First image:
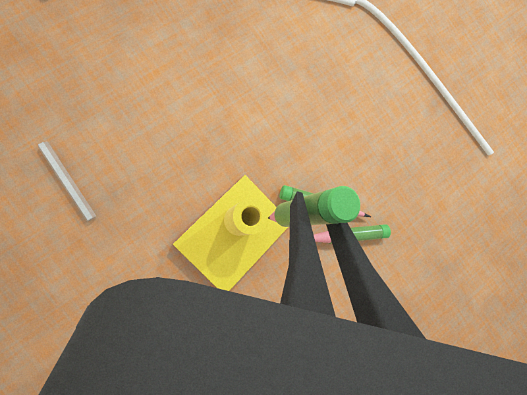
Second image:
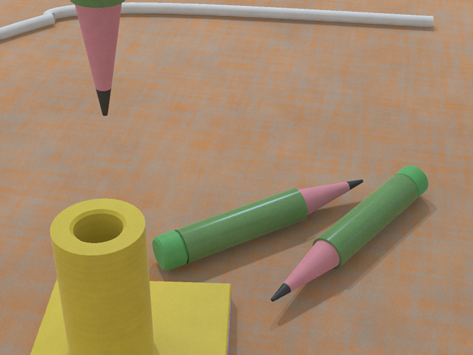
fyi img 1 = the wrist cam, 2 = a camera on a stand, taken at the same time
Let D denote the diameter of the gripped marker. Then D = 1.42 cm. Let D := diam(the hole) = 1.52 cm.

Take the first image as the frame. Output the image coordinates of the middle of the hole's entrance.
(251, 216)

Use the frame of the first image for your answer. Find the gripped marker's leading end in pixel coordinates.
(268, 217)

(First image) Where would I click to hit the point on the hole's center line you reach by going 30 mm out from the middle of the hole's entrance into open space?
(260, 213)

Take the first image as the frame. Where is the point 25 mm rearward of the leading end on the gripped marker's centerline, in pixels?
(281, 215)

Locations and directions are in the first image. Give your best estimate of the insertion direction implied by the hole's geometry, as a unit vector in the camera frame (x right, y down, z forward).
[-0.25, 0.13, 0.96]

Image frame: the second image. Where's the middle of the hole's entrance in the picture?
(98, 225)

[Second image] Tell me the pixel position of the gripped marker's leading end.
(105, 114)

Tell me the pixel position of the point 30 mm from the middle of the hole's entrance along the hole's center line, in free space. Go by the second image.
(88, 140)

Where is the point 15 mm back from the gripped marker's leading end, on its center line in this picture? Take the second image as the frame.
(102, 64)

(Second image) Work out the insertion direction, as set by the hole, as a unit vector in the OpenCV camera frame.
[-0.01, 0.83, 0.55]

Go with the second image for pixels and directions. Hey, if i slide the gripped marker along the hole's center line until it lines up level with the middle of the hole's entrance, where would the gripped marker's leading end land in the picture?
(115, 226)

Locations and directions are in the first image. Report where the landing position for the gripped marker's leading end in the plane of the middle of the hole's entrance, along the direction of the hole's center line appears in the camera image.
(255, 221)

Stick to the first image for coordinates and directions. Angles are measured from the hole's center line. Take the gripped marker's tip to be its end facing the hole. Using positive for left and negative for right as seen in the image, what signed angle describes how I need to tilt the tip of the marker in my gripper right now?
-1.7°

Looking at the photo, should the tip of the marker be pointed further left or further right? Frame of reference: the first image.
It should be pointed further right.

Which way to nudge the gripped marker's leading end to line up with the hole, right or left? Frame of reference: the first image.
left

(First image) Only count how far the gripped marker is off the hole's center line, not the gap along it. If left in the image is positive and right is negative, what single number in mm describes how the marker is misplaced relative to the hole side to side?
-3.9 mm

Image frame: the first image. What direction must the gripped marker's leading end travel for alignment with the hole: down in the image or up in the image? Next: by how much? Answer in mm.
3.8 mm up

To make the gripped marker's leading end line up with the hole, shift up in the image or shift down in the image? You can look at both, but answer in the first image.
up

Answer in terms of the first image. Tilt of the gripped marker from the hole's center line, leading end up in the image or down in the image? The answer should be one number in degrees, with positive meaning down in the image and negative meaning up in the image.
-0.8

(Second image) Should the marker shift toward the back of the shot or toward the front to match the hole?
Toward the back

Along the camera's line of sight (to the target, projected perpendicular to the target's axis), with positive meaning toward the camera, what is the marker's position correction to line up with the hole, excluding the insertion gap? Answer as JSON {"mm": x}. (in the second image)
{"mm": -1.3}

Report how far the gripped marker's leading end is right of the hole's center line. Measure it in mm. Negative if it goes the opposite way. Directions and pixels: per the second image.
5.3
